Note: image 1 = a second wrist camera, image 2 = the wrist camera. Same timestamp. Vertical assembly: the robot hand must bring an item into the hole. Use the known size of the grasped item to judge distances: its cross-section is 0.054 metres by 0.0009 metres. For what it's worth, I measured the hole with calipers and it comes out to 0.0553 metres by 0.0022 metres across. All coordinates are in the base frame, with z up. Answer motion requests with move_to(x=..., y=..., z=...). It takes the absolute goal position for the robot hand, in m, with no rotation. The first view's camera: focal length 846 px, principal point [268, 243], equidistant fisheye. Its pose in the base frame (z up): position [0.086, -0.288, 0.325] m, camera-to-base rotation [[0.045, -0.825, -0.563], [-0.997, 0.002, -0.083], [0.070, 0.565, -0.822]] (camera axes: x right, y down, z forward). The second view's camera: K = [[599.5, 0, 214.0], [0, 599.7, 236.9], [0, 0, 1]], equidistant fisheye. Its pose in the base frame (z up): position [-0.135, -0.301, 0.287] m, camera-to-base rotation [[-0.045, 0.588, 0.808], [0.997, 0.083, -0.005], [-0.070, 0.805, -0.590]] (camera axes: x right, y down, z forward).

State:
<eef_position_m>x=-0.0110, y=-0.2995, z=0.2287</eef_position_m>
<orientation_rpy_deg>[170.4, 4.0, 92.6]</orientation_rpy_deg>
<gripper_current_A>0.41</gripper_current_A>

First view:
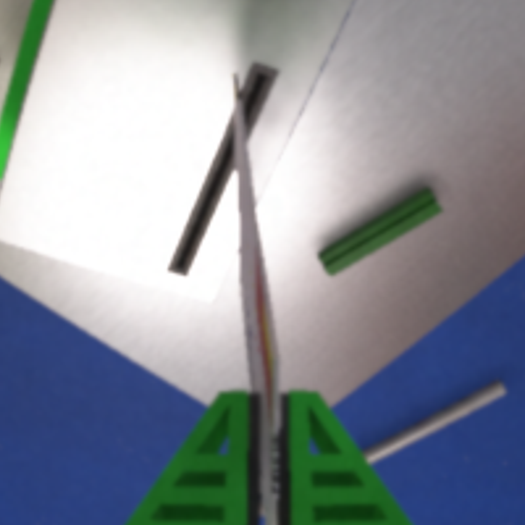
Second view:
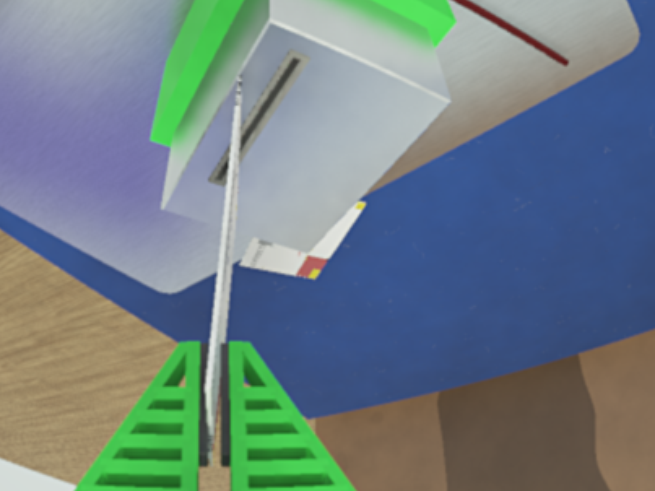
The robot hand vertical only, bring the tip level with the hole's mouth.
move_to(x=-0.0110, y=-0.2995, z=0.2218)
